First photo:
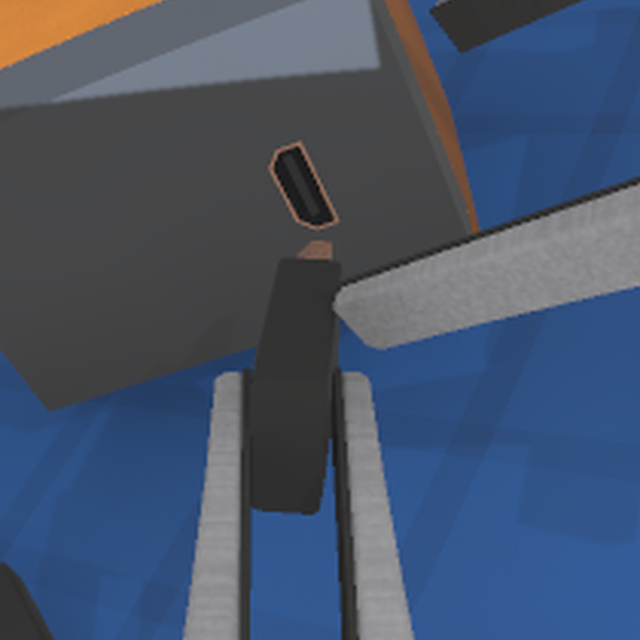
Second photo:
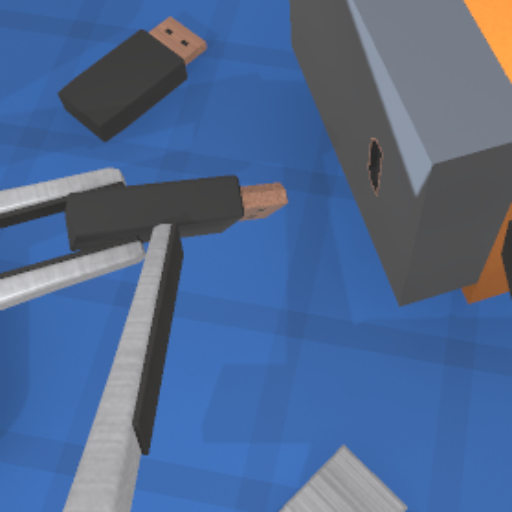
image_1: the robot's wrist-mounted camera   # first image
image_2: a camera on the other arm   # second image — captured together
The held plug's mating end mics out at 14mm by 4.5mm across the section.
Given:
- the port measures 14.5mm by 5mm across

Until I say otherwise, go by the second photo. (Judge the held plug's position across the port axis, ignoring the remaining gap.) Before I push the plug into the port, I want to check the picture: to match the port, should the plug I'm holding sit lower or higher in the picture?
higher
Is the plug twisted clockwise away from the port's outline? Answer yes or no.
Yes
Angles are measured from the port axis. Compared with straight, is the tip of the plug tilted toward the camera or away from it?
The tip is tilted 13° away from the camera.
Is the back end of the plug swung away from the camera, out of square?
No
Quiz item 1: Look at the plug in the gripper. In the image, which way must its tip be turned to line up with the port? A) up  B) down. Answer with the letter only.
A
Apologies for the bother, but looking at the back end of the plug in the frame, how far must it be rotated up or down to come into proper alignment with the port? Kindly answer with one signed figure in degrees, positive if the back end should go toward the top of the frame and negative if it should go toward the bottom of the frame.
-8°
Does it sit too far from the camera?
Yes.
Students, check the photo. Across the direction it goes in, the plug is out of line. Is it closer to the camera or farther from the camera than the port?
Farther
